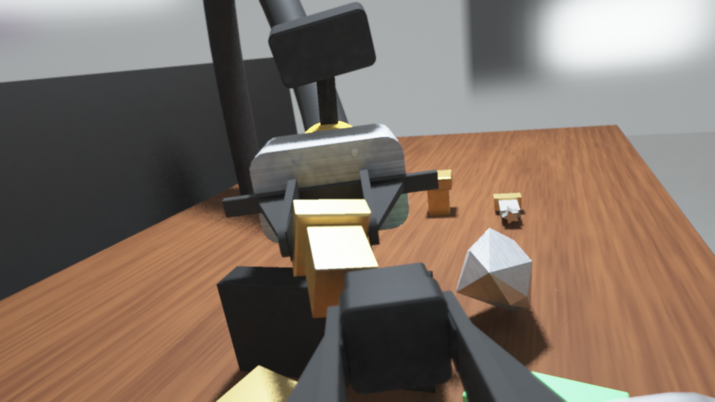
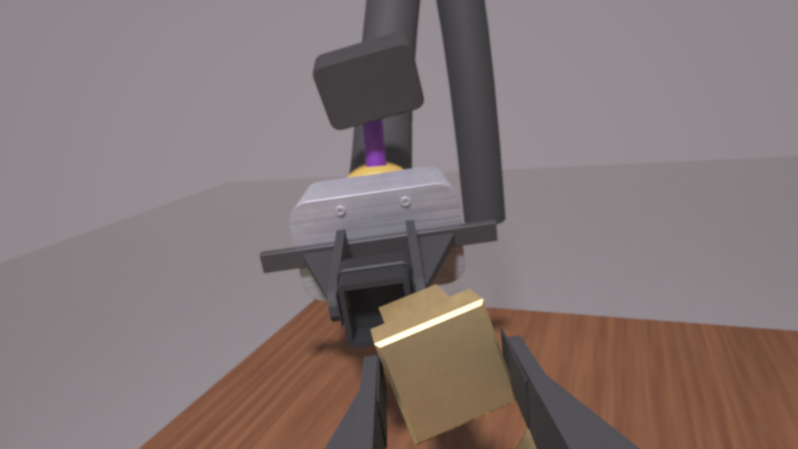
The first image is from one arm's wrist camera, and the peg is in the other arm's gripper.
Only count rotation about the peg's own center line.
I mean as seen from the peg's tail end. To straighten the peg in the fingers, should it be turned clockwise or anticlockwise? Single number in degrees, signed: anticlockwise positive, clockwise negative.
-12
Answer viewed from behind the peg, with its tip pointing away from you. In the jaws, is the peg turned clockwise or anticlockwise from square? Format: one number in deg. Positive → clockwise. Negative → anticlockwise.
-12
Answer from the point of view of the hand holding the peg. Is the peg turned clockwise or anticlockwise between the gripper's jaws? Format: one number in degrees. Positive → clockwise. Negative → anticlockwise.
-12
